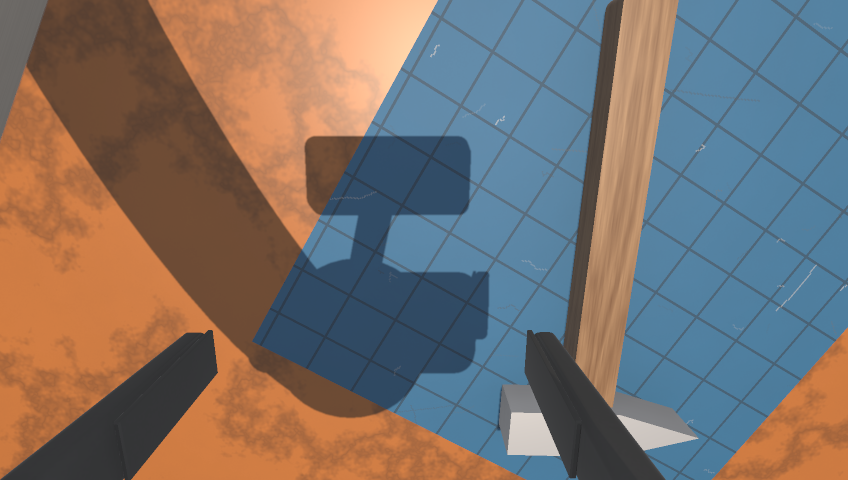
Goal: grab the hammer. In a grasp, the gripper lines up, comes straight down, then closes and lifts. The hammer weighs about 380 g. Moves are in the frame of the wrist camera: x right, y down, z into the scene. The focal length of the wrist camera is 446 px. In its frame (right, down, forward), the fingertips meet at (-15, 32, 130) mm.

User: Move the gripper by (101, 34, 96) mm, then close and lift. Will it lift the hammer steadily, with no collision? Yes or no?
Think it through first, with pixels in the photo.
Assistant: Open fingertips: (503, 370) and (680, 370)
Their height above the table: 10 mm
Way in: clear.
The fingers overlap it by 8 mm from their tips.
Width at the pads: 22 mm
Once gripped, the pads press on it head-on.
Weight: about 380 g
Center of mass: (580, 398), 16 mm horizontally from the middle of where it's gripped
The pads can hold that.
Answer: Yes
